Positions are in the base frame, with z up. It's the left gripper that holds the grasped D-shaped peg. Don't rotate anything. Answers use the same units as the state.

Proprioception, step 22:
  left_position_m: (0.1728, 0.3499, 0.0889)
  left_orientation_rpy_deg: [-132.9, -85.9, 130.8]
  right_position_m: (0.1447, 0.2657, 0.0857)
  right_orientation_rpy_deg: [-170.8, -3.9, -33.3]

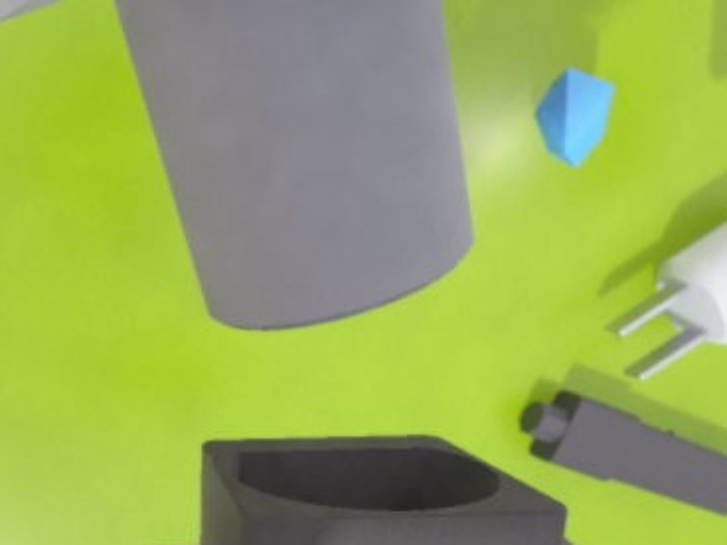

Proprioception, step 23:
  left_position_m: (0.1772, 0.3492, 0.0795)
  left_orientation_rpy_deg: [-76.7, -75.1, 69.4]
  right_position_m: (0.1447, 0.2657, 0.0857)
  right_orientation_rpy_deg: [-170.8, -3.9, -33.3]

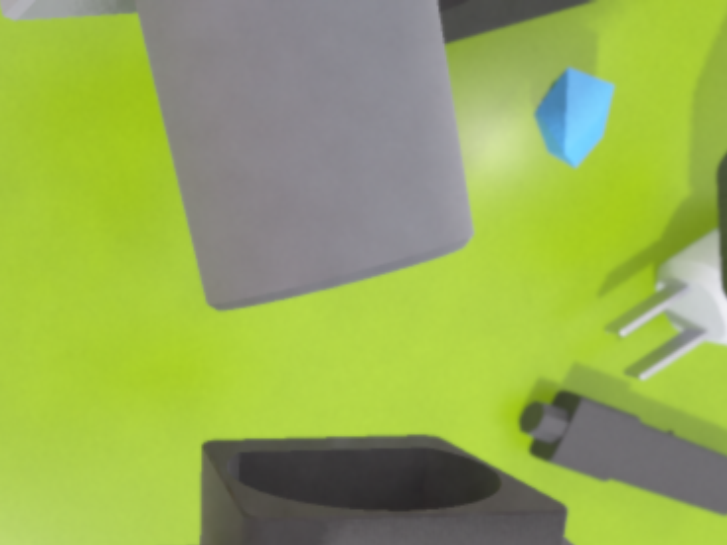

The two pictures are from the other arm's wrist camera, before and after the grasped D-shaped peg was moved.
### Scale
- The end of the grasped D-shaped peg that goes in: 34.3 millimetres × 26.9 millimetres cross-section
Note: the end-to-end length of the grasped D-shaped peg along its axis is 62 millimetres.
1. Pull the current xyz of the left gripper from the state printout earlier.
(0.1772, 0.3492, 0.0795)
